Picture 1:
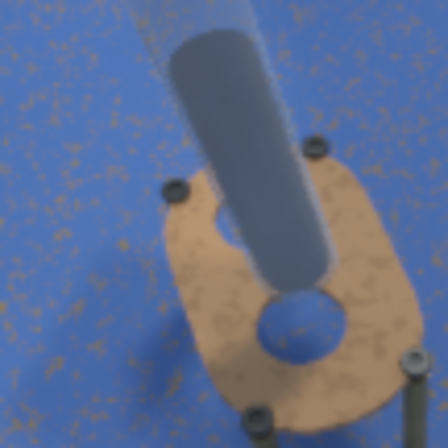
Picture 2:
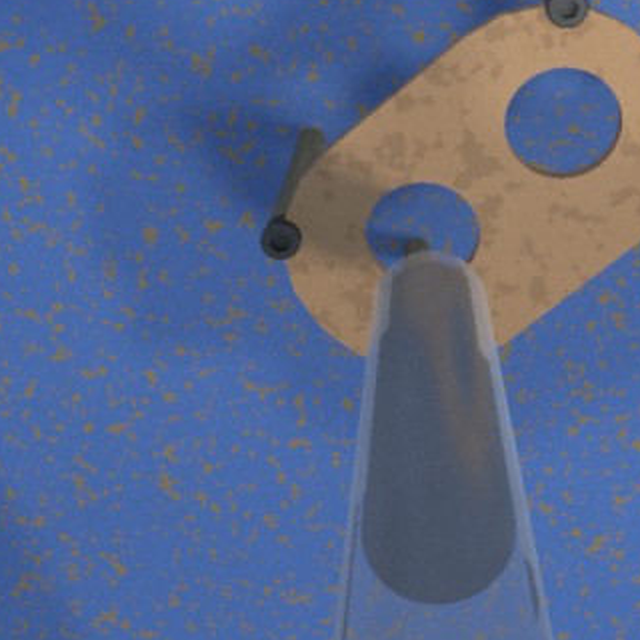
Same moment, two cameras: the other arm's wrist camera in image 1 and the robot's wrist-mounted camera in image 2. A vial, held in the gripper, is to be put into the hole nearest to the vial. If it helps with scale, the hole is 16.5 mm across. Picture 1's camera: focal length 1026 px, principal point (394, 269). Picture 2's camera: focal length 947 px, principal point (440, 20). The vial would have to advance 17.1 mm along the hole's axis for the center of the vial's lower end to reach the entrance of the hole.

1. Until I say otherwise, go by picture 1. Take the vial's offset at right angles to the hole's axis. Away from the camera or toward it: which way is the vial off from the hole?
away

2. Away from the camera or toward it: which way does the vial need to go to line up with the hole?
toward

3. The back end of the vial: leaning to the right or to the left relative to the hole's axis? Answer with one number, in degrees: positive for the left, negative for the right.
8.0

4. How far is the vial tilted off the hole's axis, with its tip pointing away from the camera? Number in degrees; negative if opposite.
-5.4

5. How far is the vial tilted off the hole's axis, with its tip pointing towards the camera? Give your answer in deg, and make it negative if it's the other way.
5.4
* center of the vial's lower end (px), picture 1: (297, 268)
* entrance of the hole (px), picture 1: (301, 323)
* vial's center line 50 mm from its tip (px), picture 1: (202, 37)
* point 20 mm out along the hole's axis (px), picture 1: (290, 263)
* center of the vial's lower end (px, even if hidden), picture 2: (430, 303)
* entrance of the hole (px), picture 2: (422, 235)
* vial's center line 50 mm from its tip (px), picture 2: (439, 563)
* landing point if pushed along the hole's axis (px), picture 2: (429, 238)
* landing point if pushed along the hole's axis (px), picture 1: (306, 319)
